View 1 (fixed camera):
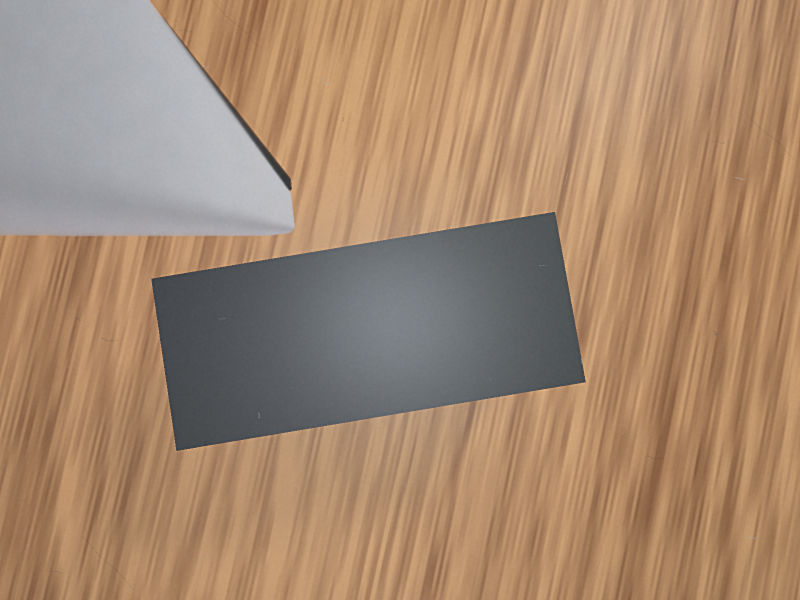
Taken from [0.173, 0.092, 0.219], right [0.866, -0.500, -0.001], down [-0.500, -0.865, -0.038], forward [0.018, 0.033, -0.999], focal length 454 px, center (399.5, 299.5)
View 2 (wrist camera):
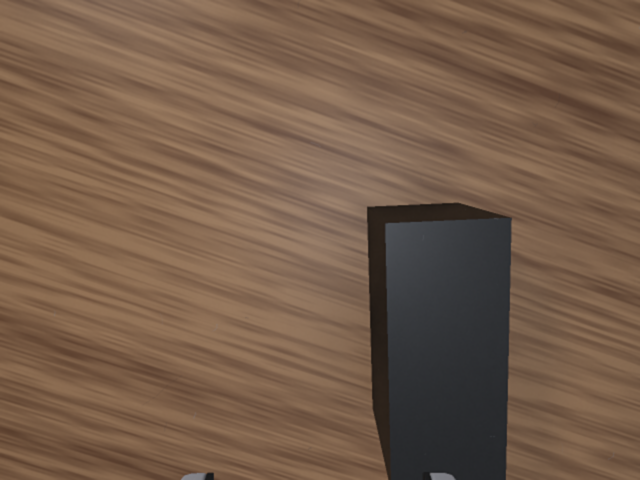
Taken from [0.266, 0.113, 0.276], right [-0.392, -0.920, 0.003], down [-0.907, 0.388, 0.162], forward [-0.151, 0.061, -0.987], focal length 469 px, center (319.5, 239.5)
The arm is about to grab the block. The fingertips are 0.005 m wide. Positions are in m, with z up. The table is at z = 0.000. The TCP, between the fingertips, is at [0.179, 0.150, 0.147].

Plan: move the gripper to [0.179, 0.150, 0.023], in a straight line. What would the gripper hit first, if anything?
The block
